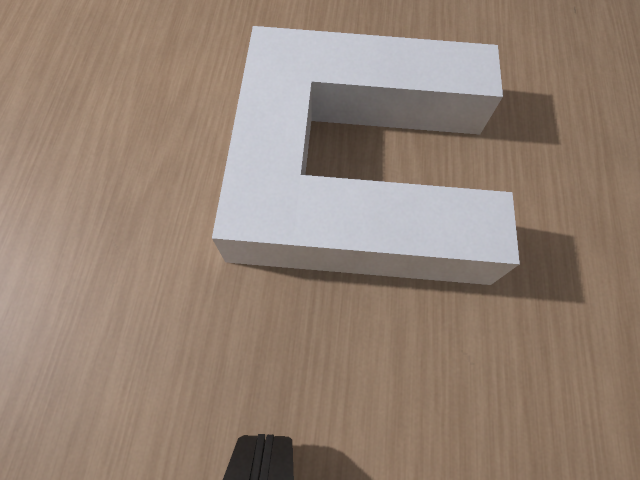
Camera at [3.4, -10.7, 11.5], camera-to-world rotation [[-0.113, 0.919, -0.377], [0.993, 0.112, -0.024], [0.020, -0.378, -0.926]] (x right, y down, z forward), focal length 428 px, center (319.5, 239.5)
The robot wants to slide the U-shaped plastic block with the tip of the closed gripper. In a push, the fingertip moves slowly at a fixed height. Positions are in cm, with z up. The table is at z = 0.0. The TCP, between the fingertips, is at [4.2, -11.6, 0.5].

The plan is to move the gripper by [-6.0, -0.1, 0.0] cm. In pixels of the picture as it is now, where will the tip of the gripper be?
[296, 212]

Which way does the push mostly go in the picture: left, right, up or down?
up

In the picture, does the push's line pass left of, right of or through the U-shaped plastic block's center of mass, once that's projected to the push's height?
Left of it

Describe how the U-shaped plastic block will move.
It slides, and turns clockwise by about 5° (seen from above).
